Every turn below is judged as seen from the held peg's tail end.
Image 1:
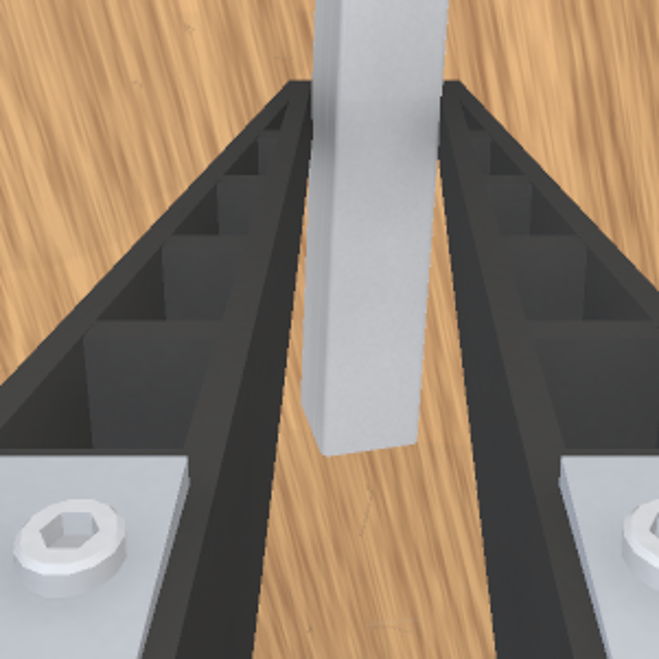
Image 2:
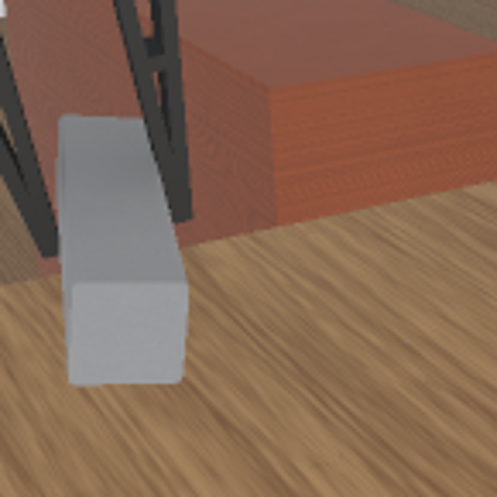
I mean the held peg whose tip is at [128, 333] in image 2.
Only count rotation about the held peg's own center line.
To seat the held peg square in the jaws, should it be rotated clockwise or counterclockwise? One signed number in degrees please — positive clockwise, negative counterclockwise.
17
